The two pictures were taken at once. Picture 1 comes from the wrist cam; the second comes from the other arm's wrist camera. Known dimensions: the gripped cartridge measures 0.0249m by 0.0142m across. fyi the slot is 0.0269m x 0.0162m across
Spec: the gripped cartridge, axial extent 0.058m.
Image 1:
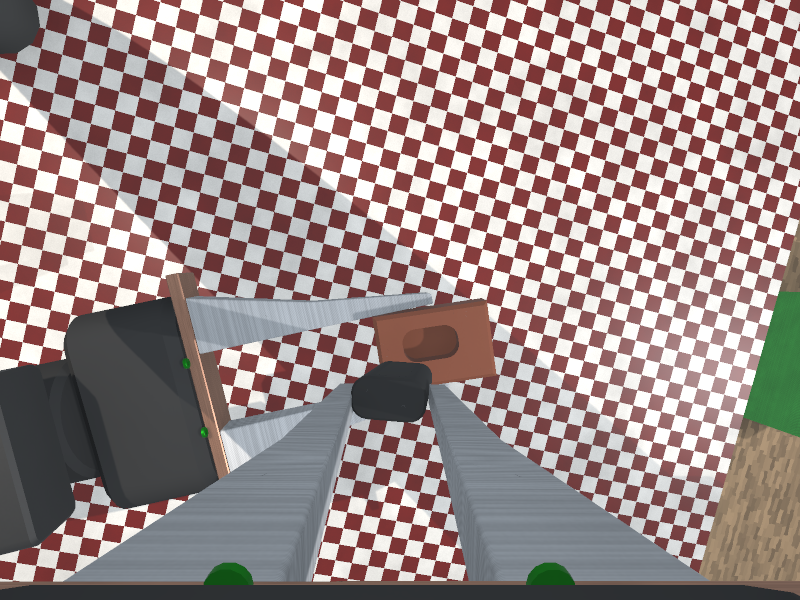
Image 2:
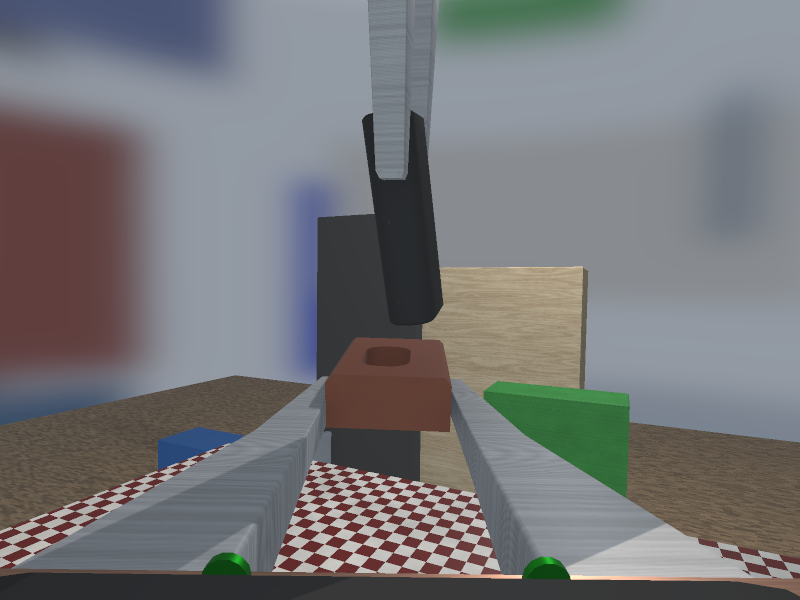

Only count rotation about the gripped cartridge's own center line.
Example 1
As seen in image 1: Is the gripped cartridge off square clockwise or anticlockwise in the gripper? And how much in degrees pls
3 degrees clockwise
